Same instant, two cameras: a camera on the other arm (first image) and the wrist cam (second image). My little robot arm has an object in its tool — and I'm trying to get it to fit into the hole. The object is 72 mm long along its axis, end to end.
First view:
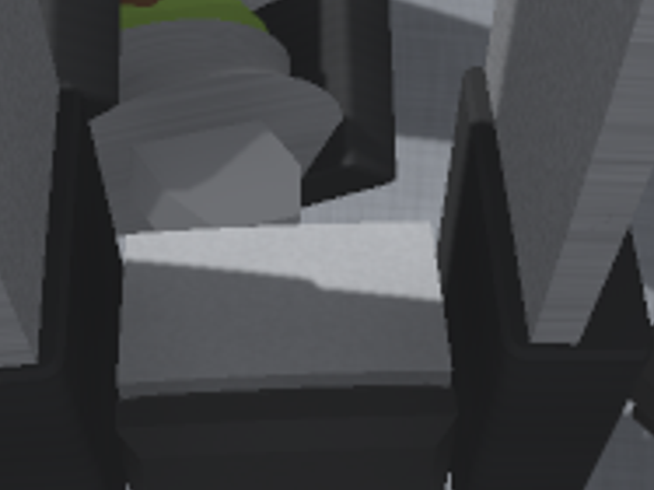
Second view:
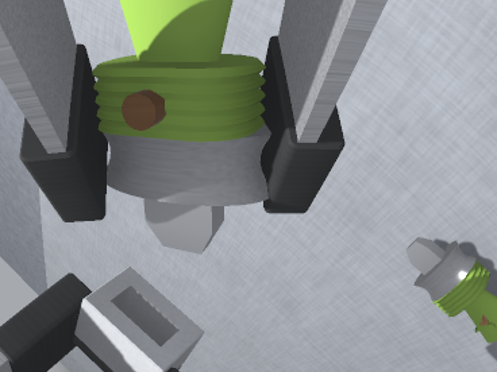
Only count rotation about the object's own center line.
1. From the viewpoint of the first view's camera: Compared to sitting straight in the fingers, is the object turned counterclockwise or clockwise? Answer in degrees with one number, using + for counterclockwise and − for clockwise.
27
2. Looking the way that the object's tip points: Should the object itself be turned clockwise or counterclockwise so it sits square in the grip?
counterclockwise
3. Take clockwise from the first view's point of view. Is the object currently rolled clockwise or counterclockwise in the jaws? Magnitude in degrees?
27 deg counterclockwise
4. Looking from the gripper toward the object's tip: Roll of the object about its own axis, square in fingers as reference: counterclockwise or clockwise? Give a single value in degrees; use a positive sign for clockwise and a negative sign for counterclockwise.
27
